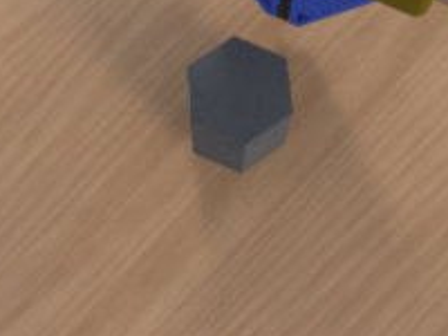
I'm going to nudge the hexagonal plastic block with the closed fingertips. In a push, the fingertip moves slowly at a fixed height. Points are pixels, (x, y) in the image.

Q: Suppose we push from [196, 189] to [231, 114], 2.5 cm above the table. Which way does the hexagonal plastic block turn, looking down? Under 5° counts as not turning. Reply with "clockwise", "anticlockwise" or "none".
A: none
